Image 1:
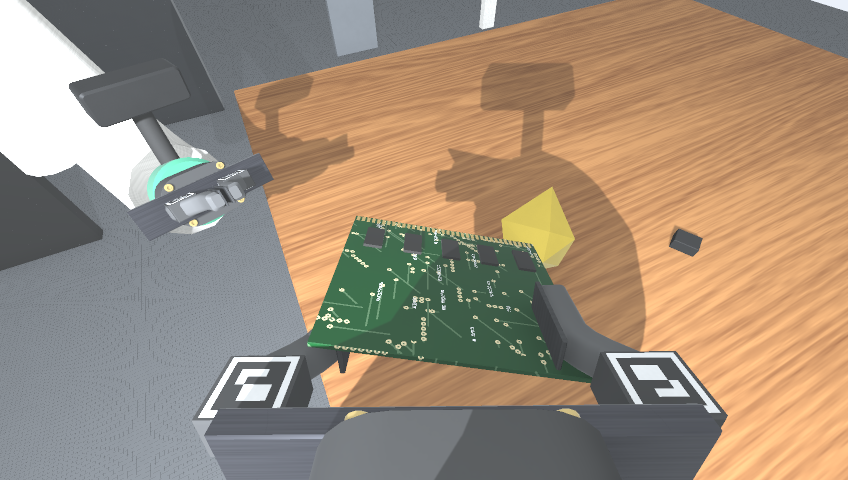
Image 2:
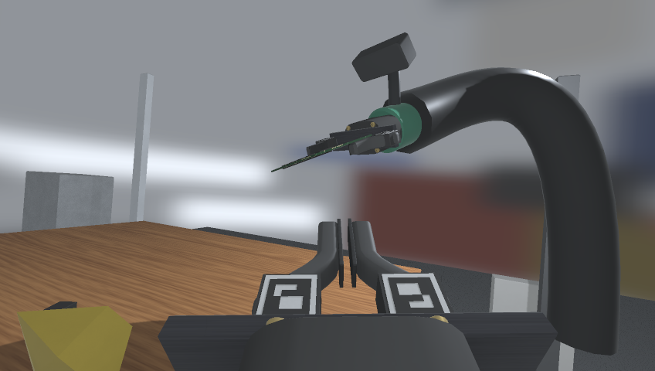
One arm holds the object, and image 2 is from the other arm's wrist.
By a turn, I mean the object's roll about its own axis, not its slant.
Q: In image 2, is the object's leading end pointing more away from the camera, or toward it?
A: toward
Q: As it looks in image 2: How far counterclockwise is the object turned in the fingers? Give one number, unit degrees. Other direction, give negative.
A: +11
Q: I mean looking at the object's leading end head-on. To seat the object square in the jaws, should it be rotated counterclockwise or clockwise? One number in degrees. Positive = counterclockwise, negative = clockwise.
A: -11
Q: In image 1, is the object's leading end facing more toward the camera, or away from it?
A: away
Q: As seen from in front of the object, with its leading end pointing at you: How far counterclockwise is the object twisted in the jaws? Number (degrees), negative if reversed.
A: +11
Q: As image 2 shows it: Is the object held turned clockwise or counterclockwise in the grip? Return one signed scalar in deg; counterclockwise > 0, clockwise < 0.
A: +11
